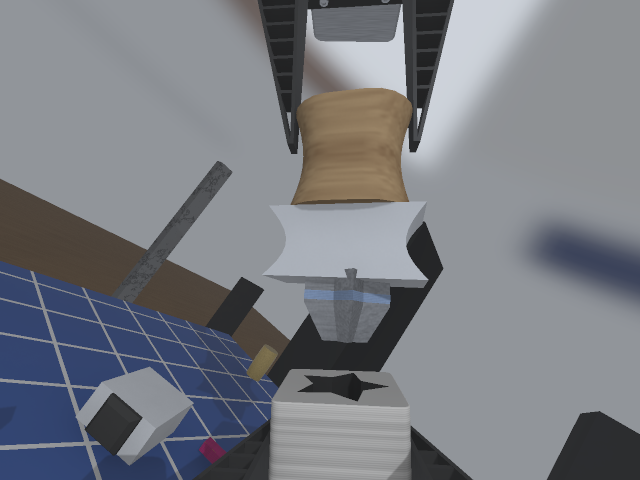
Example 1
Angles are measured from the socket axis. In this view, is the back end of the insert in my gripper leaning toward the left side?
No
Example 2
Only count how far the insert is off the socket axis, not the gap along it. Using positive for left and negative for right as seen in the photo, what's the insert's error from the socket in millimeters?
-1 mm
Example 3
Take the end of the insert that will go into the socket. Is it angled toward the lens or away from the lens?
Toward the lens
